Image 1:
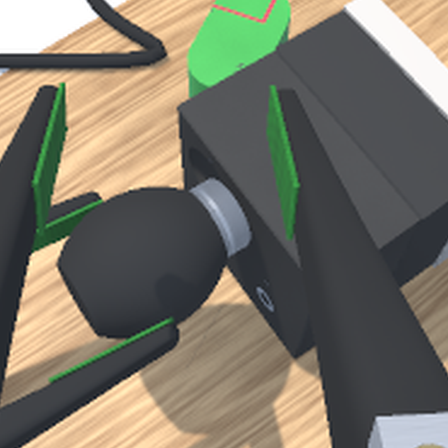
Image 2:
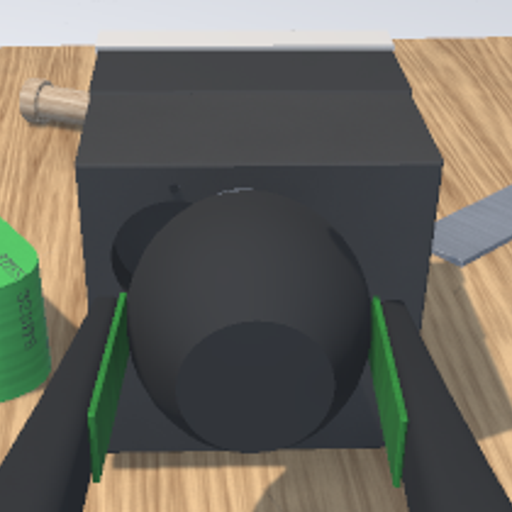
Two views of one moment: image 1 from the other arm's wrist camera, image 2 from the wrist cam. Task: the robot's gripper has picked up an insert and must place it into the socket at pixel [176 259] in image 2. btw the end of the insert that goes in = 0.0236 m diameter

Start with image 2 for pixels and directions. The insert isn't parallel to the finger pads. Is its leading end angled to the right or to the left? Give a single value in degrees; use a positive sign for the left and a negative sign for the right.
3
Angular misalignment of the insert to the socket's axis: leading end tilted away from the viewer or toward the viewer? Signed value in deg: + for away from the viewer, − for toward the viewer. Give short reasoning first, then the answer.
Leading end at (241, 240)
50 mm back along its center line: (254, 375)
If it were straight, that would be at (253, 388)
The difference has a component of 12.3 px toward the viewer
At about 4.97 px/mm, that's 12.3 / 4.97 = 2.5 mm
Its tail end leans asin(2.5 / 50) = 3° that way, so its leading end points away from the viewer
Final answer: 3
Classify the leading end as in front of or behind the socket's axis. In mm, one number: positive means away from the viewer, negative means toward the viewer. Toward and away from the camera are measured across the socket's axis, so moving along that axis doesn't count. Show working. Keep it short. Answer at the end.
Image 2: leading end at (241, 240), socket at (176, 259)
Image 1: leading end at (229, 211), socket at (211, 183)
Let g be the gap along the axis, d the offset away from image 2's camera, and s the offset to the right in image 2
s ≈ 13.5 mm
In image 2 it looks -4.3 mm out along the axis: 0.49 g + 0.87 d - 0.06 s = -4.3
In image 1 it looks -0.6 mm out along the axis: 0.97 g + 0.23 d - 0.1 s = -0.6
Solving: g = 2.0 mm, d = -5.1 mm
Final answer: -5.1
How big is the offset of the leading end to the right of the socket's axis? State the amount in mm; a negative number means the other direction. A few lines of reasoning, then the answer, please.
Leading end at (241, 240), socket at (176, 259)
Gap along the axis ≈ 2.1 mm
Pushed straight in, it lands at (241, 235)
Its miss has a component of 65.5 px to the right
Scale that way ≈ 4.85 px/mm
Offset = 65.5 / 4.85 = 13.5 mm
Final answer: 13.5
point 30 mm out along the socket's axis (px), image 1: (131, 231)
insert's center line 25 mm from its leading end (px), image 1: (161, 251)
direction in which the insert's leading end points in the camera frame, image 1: [0.85, -0.46, 0.27]
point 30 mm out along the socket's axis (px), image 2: (173, 340)
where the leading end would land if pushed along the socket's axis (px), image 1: (235, 207)
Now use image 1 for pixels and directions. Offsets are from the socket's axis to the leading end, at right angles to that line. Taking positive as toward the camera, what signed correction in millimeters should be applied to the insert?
-10.1 mm
